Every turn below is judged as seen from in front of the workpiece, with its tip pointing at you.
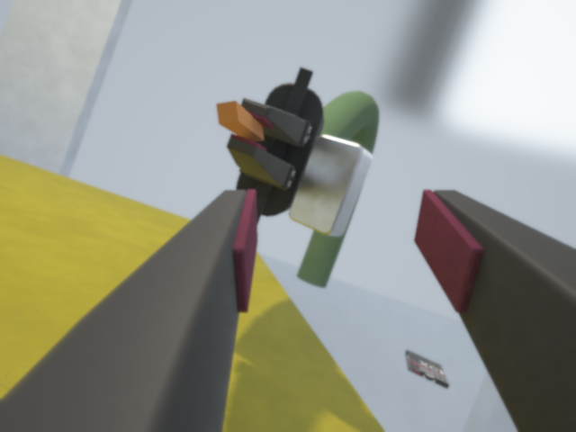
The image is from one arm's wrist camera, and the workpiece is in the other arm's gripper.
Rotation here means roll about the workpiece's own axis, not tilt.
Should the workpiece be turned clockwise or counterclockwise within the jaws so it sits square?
clockwise
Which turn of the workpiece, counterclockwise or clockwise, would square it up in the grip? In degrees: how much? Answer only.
28° clockwise
